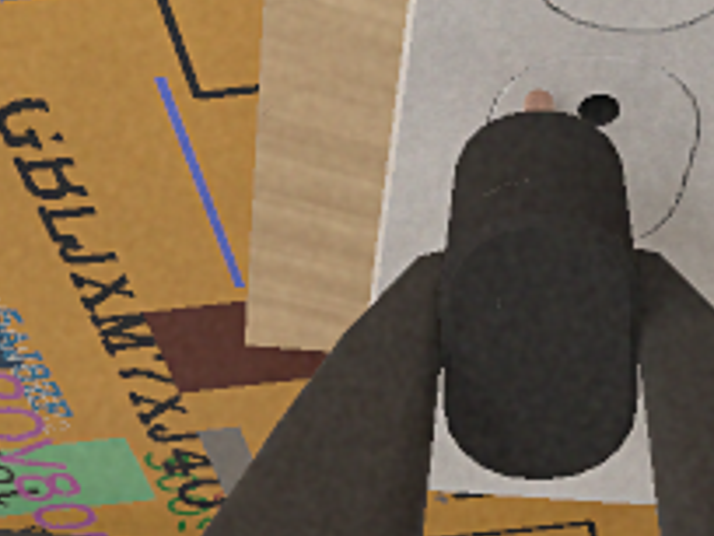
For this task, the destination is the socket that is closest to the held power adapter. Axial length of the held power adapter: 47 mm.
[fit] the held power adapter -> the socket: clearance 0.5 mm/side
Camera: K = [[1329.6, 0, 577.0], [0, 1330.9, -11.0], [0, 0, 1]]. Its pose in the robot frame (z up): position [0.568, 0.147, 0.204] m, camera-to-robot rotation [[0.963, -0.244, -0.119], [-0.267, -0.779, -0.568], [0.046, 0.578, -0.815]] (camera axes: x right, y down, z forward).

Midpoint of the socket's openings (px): x=587, y=158
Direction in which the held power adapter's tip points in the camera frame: [-0.03, -0.34, 0.94]
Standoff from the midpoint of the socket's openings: 4.5 mm
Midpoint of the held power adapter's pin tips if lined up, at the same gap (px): x=589, y=179
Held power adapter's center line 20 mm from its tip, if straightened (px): x=542, y=266
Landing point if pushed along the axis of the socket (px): x=538, y=141
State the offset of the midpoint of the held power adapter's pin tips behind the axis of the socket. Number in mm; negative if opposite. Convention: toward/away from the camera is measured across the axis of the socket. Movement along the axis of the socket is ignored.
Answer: -3.9
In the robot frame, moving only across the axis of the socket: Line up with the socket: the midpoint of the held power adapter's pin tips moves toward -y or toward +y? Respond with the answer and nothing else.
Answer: -y
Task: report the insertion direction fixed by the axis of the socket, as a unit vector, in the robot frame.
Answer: [0.00, 0.00, -1.00]
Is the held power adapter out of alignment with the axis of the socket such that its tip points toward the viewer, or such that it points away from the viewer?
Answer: Away
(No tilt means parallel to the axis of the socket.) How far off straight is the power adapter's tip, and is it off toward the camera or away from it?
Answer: 15.8°, away from the camera
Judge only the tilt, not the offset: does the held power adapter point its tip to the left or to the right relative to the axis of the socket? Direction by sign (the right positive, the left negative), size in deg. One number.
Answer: 0.3
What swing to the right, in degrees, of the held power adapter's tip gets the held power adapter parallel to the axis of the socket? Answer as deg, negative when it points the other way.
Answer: -0.3
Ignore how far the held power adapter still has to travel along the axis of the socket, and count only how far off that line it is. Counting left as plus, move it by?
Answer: -7.1 mm
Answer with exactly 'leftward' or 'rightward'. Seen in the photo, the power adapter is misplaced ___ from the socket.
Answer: leftward
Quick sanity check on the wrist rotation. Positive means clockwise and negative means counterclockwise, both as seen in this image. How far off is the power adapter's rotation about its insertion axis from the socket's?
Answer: -9.3°
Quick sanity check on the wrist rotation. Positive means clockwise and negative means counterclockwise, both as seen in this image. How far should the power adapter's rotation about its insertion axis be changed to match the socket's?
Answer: 9.3°
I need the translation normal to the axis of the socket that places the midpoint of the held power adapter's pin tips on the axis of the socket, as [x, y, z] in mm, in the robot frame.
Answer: [6.0, -5.5, 0.0]
